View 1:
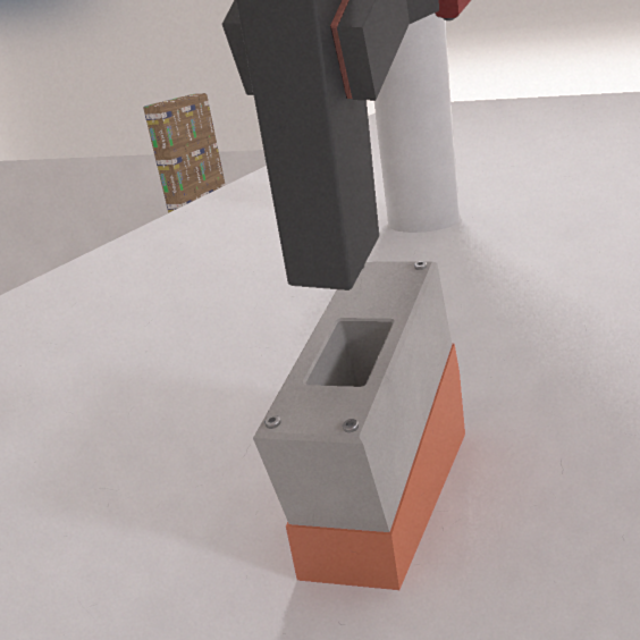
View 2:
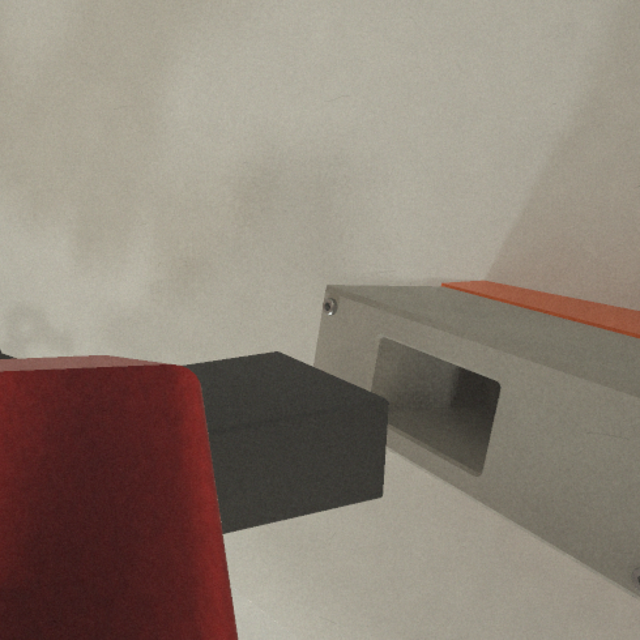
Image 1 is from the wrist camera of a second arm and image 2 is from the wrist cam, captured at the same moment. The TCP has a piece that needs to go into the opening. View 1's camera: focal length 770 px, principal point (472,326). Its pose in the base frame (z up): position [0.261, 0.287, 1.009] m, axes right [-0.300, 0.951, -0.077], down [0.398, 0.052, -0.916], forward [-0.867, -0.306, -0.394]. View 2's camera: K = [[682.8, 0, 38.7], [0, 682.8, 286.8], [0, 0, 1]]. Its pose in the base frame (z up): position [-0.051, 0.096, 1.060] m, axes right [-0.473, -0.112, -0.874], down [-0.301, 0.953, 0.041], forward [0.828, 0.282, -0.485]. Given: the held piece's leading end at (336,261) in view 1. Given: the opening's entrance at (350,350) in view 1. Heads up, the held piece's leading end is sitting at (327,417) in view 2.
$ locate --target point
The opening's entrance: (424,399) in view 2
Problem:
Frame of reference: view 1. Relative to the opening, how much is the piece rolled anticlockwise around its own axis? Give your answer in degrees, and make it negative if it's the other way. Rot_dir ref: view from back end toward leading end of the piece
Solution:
+2
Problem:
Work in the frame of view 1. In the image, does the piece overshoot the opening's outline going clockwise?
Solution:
No.
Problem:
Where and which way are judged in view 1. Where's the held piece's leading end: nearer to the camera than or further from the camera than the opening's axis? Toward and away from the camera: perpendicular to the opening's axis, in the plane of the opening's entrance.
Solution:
Further
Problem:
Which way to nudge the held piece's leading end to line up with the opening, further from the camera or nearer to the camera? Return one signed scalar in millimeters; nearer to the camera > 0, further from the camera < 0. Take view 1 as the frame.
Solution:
+6
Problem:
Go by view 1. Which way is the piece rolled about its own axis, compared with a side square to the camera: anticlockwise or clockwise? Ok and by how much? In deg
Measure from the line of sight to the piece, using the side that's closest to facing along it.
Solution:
21° clockwise
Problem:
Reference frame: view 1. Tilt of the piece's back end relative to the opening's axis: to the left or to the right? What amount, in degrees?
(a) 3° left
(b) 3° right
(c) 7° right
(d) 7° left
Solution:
c
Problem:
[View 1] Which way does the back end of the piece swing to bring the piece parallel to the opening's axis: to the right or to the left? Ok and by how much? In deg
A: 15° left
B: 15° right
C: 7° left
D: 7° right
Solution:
C
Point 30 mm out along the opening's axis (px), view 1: (330,281)
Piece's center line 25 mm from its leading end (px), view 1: (327,194)
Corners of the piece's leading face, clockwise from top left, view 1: (324,234), (376,238), (349,290), (291,285)
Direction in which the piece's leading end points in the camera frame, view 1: [0.01, 0.81, 0.59]
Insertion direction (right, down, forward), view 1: [0.13, 0.79, 0.60]
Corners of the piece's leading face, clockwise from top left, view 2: (281,354), (389,402), (383,491), (279,428)
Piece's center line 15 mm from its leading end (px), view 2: (271,427)
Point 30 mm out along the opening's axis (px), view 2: (321,403)
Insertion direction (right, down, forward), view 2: [0.96, 0.01, 0.27]
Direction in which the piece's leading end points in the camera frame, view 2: [0.95, -0.10, 0.28]
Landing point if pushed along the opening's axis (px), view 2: (447,411)
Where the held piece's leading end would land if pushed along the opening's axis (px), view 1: (357,338)
